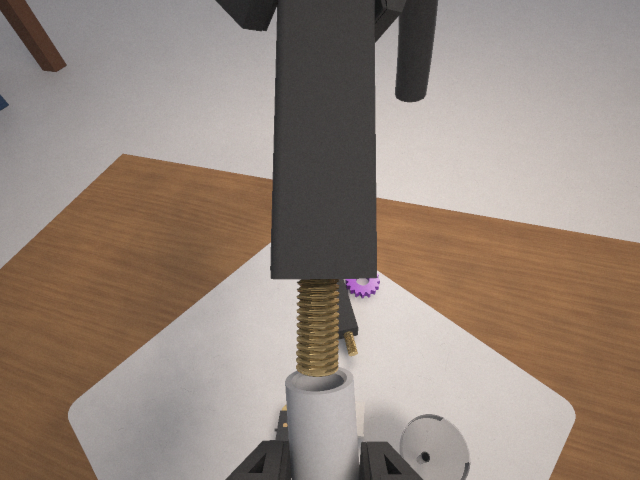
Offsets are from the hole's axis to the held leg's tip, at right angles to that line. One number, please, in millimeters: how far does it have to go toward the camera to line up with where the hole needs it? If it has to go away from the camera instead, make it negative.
+1 mm
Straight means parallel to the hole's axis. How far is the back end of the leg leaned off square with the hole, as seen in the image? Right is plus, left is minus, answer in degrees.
4°
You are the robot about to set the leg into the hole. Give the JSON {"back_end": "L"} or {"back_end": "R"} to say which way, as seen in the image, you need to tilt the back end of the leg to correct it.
{"back_end": "L"}
